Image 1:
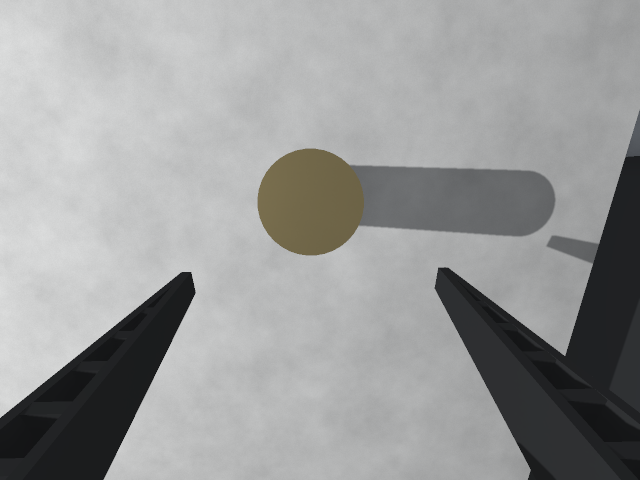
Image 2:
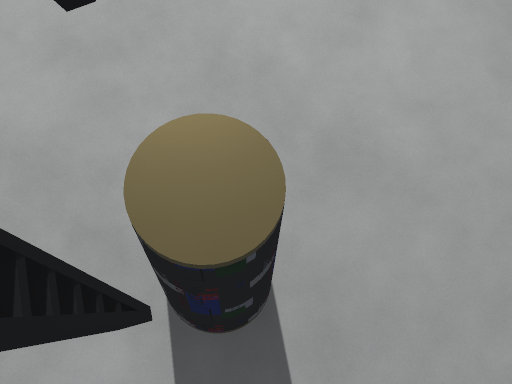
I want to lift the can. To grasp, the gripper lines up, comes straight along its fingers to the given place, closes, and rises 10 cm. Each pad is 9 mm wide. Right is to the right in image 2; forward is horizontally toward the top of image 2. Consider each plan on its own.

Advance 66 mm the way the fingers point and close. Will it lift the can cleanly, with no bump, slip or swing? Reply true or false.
true

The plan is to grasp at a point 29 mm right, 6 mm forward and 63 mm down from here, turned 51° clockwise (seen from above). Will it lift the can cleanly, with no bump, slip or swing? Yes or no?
Yes

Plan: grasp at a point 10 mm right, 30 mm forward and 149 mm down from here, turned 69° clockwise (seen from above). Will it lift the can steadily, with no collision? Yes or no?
No

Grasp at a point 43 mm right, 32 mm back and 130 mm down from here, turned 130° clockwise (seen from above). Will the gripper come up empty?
Yes.

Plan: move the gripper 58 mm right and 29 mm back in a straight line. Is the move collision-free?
Yes

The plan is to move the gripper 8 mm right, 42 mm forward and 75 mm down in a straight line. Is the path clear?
No.

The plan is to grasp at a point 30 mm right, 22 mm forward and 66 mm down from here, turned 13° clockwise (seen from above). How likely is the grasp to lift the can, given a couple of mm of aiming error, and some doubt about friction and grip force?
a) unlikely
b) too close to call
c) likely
c
